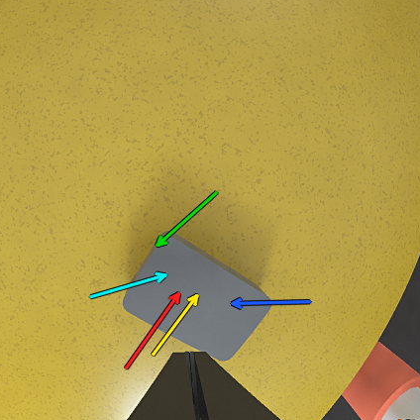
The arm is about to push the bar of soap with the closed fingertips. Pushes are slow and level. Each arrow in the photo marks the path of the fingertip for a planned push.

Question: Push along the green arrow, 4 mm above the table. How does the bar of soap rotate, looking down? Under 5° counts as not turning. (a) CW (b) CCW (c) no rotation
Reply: b
